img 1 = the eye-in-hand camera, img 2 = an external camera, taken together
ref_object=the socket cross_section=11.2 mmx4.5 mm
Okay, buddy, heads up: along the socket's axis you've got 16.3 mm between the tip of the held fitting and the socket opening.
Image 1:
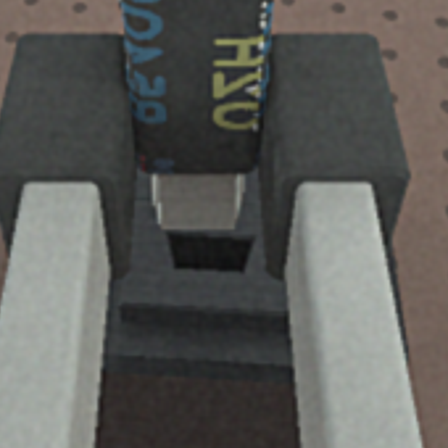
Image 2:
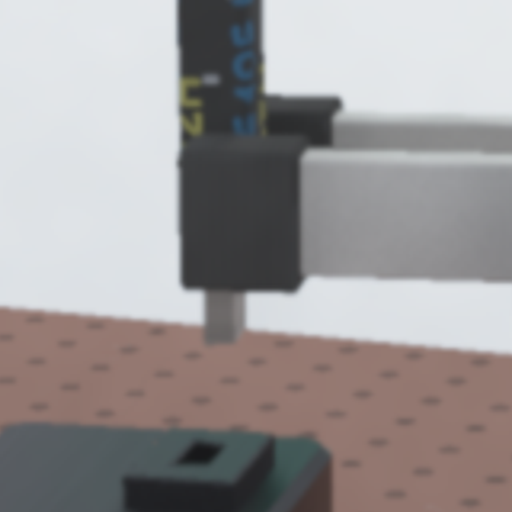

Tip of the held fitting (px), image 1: x=197, y=214
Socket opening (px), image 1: x=209, y=251
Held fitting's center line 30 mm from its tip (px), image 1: x=197, y=30
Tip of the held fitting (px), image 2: x=226, y=335
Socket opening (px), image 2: x=199, y=453
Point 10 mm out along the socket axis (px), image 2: x=198, y=378
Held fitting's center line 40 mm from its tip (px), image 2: x=220, y=22
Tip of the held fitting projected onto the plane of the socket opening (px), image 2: x=228, y=458
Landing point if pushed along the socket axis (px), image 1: x=197, y=284

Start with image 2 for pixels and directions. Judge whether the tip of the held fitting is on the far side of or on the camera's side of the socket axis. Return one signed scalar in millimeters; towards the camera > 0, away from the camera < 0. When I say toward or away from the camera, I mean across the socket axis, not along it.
+2

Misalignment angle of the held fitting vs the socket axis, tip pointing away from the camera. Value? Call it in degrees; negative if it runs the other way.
0

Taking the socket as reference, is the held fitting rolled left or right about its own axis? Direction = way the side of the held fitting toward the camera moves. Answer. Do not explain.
Right
